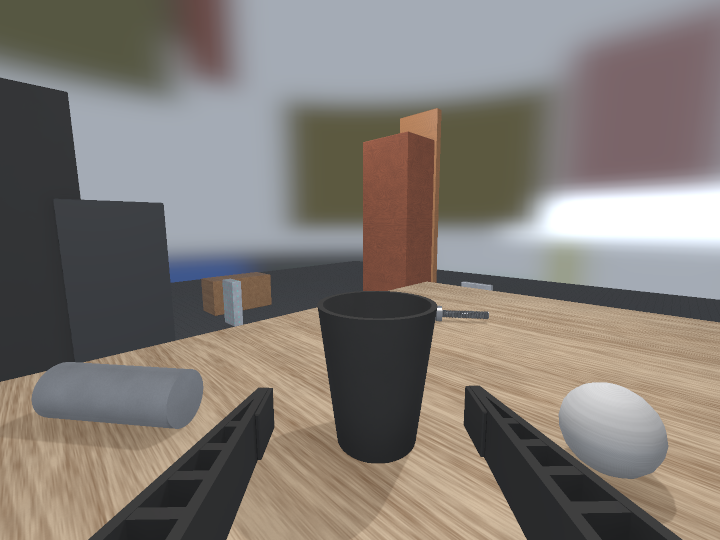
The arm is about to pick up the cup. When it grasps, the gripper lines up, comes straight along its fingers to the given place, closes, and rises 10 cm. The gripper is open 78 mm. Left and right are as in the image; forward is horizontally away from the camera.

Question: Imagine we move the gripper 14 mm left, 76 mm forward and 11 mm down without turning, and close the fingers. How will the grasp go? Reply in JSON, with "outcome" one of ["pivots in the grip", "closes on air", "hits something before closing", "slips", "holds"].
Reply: {"outcome": "hits something before closing"}
